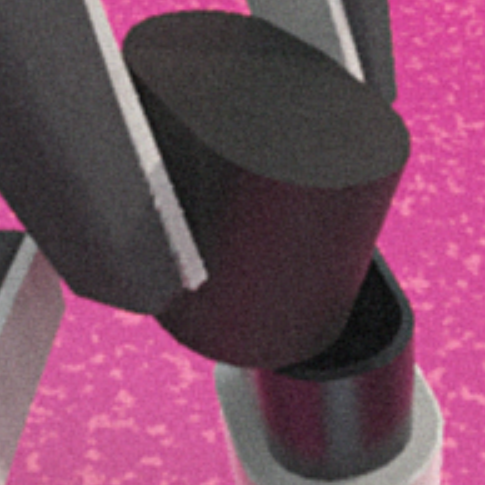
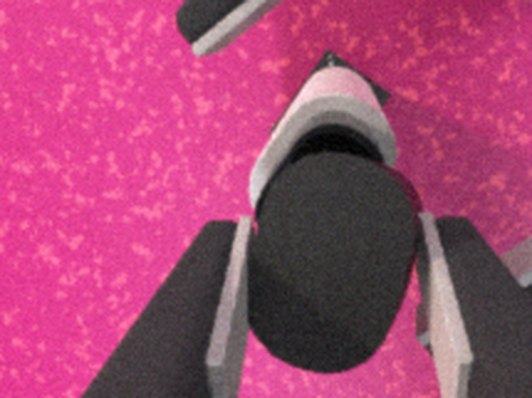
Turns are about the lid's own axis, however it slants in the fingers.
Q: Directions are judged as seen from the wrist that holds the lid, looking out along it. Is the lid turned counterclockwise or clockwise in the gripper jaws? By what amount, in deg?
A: 16 degrees clockwise

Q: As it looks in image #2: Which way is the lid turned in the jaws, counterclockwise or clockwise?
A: clockwise

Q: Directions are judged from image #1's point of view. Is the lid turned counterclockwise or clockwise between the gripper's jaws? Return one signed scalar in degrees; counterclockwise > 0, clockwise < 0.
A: -16

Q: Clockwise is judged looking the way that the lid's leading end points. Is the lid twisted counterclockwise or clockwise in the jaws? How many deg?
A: 16 degrees clockwise
